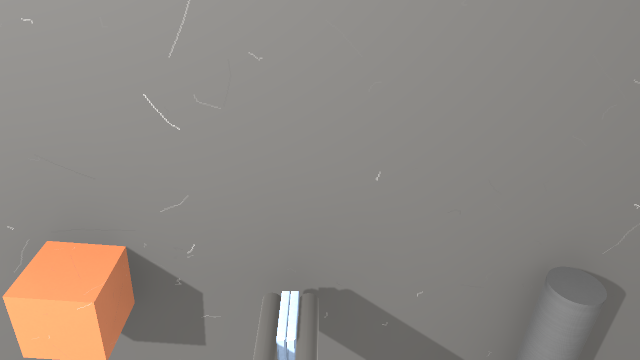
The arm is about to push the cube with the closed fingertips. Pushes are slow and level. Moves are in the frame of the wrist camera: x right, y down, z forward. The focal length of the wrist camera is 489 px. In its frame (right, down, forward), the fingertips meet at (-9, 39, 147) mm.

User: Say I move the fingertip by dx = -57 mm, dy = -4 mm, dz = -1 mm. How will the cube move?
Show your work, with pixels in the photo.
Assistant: The push goes from (291, 309) to (100, 297).
In the photo, it goes mostly left.
The center of mass is at (76, 300). Projected to the push's height, it's at (78, 296).
The push's line passes through the center of mass.
Pushing left, through the center of mass, slides it with almost no turn.
Answer: It slides along with almost no turn.
